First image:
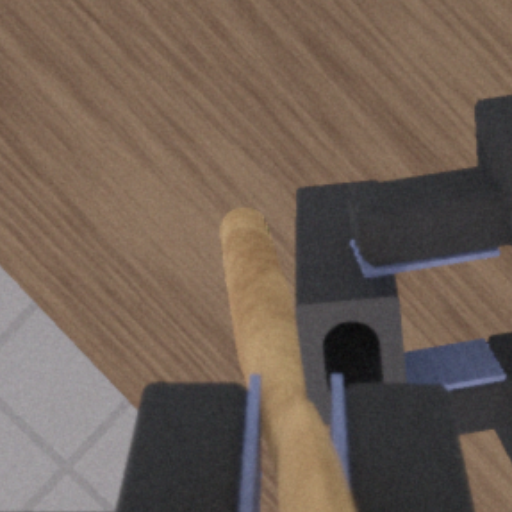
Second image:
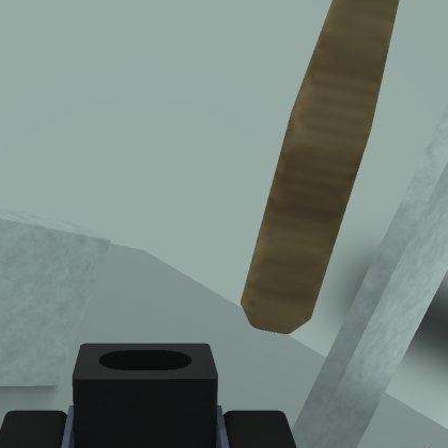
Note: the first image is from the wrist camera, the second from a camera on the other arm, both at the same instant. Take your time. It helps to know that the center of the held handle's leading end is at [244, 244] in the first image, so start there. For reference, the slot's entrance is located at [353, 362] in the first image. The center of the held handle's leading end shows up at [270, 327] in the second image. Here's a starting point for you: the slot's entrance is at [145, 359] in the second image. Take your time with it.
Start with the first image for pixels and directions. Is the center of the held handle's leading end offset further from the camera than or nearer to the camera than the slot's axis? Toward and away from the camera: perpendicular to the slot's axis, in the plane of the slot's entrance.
nearer
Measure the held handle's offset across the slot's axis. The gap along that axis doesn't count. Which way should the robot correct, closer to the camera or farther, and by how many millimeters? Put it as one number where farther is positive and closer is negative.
+23.7 mm
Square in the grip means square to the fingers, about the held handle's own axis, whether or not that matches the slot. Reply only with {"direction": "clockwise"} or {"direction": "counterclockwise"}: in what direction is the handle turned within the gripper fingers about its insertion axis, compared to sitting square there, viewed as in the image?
{"direction": "counterclockwise"}
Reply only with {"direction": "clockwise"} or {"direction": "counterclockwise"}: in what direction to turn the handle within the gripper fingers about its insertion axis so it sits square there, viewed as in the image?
{"direction": "clockwise"}
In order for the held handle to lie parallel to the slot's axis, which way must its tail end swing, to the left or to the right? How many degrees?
6 degrees left
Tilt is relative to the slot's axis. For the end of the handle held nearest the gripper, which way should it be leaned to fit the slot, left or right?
left
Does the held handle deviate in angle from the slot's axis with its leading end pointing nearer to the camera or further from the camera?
further
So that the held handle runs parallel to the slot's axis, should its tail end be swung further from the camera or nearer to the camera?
further
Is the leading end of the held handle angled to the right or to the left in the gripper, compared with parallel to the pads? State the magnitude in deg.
6 degrees left
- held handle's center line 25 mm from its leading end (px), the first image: [255, 289]
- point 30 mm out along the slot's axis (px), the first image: [361, 471]
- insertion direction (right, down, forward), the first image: [0.01, -0.38, 0.93]
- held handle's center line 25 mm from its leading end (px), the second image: [304, 210]
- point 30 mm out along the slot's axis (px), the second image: [144, 194]
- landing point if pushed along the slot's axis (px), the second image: [270, 331]
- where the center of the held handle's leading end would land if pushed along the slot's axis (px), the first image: [245, 241]
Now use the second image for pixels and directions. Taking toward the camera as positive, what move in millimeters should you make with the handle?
18.5 mm
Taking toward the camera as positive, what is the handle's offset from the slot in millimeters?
-18.5 mm
